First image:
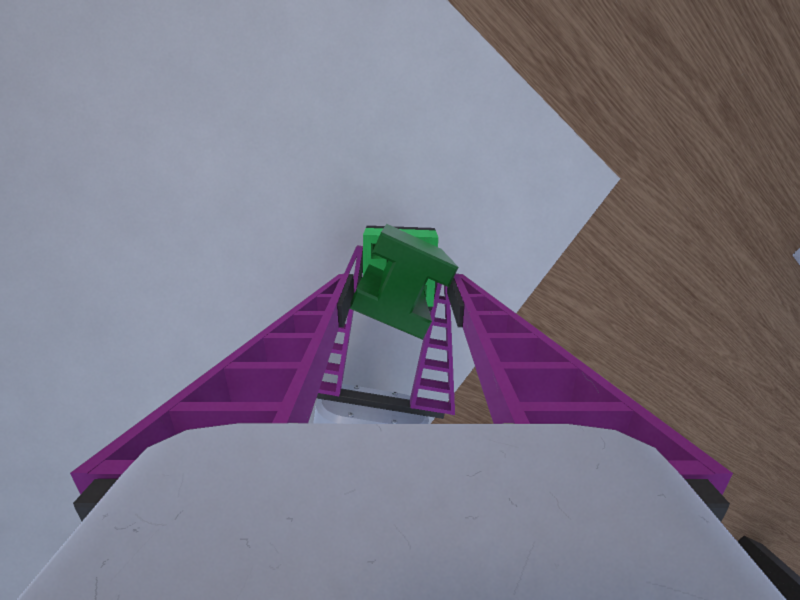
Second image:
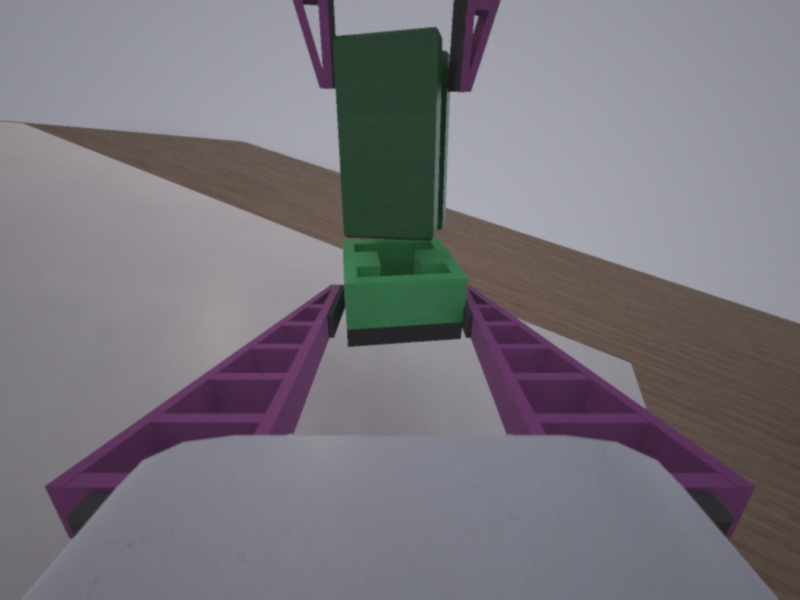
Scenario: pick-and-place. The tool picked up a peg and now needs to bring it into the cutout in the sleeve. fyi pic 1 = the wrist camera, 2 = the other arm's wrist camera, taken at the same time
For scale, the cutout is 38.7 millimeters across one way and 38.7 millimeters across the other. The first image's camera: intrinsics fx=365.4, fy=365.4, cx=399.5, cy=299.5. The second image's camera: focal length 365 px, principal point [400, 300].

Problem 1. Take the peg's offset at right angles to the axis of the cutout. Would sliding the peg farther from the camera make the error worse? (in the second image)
Yes
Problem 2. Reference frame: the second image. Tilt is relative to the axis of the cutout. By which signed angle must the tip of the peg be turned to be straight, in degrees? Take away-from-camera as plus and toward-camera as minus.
+8°
